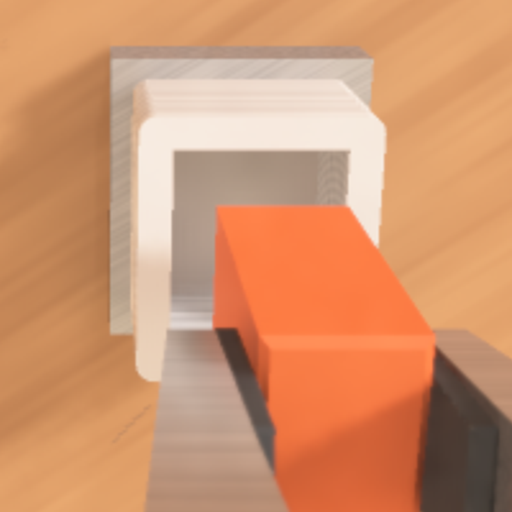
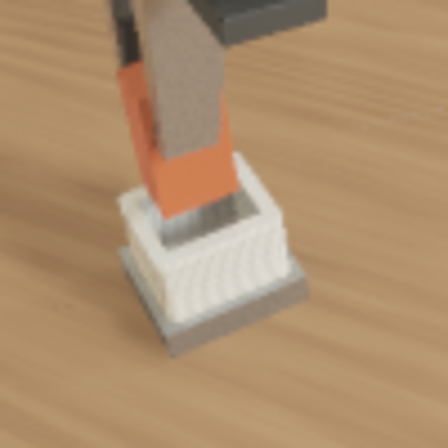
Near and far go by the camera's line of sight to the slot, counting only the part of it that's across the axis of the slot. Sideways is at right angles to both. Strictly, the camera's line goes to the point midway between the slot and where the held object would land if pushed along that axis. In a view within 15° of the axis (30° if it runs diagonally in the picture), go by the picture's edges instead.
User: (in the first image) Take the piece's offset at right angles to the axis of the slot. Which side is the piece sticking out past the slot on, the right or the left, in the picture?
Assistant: right
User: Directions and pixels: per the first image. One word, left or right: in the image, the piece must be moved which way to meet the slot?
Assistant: left
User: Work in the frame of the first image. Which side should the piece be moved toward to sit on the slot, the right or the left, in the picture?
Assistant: left
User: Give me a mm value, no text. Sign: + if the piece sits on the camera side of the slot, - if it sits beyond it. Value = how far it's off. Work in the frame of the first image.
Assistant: -2
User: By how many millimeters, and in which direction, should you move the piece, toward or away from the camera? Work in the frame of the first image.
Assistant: 2 mm toward the camera
